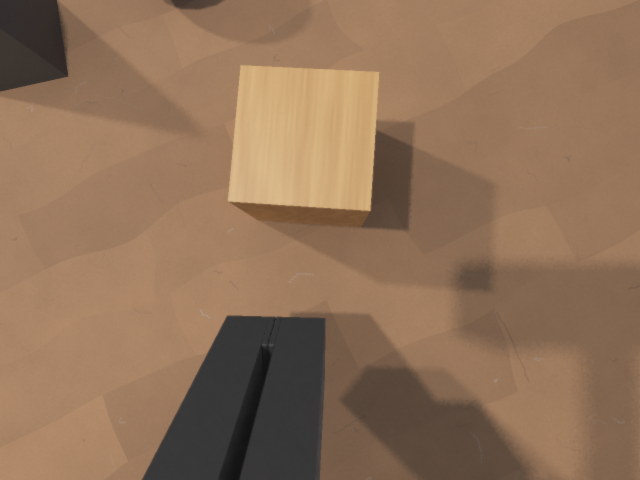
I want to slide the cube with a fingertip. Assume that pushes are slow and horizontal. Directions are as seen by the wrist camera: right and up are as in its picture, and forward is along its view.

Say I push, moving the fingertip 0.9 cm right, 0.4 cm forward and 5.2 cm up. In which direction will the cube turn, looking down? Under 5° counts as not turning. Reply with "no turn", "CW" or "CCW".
no turn

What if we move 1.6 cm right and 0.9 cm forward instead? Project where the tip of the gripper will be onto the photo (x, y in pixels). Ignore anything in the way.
(328, 336)
